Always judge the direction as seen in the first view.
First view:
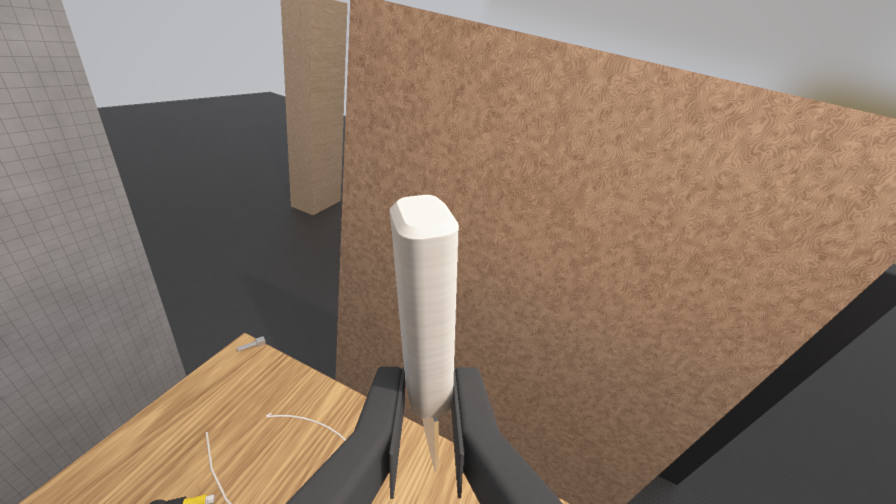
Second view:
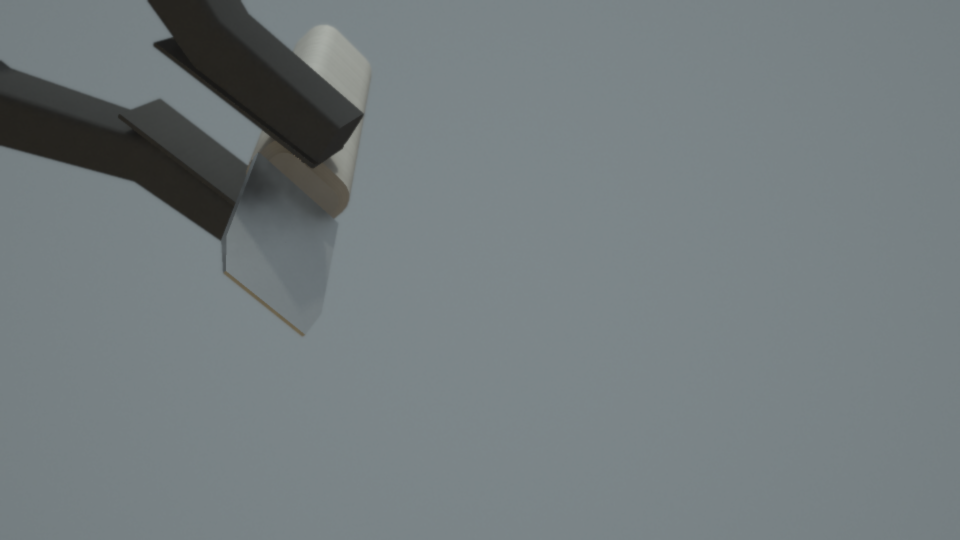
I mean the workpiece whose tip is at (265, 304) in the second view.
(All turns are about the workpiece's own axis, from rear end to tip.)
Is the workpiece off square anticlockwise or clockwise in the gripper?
Anticlockwise

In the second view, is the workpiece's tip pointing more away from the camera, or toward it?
Toward

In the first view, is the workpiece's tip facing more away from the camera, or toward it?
Away
